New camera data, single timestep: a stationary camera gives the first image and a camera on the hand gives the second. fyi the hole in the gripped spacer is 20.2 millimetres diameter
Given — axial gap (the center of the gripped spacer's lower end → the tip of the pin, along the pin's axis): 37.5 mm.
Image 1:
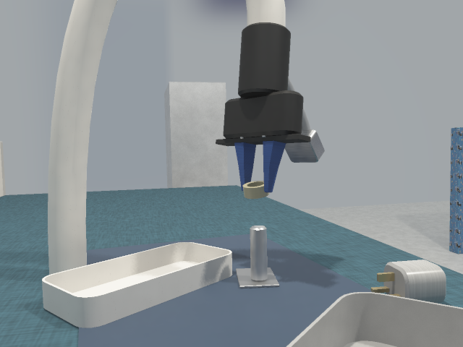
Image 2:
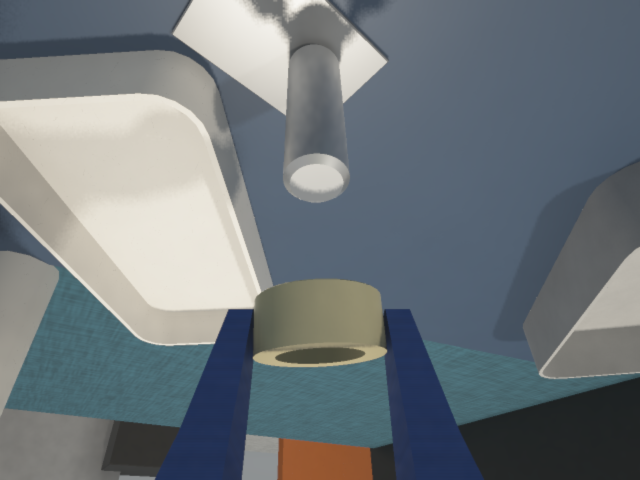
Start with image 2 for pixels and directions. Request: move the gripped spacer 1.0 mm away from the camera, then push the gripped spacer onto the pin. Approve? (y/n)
No. That move goes the wrong way. Swing the gripped spacer's rear end 11° toward the camera, pivoting on its leading end. Shift the gripped spacer 1.0 mm toward the camera. Then slide it straight on.
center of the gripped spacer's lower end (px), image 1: [256, 195]
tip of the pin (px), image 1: [258, 226]
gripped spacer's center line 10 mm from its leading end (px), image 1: [255, 186]
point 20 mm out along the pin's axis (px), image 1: [257, 209]
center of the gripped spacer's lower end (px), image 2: [317, 300]
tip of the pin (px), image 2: [316, 184]
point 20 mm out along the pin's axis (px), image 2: [317, 238]
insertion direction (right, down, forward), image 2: [-0.02, -0.80, 0.60]
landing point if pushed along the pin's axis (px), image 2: [315, 186]
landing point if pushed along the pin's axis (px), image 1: [257, 226]
